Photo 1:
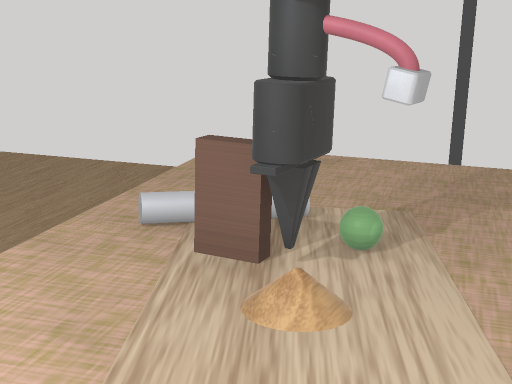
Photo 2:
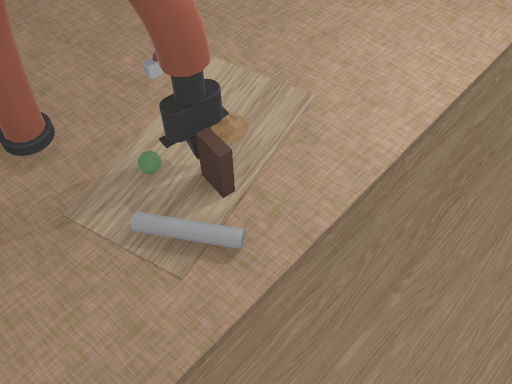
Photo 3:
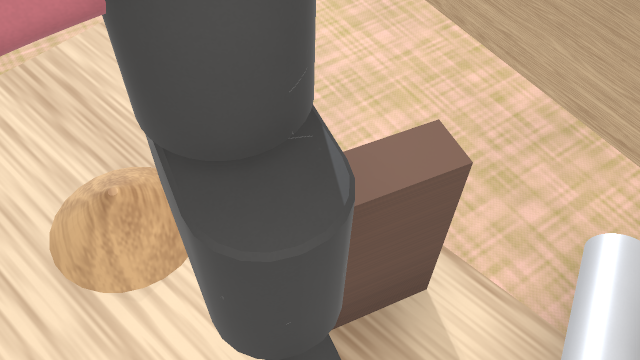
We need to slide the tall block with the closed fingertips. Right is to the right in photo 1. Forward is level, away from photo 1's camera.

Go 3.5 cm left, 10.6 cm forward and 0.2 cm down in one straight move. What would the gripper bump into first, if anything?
The tall block
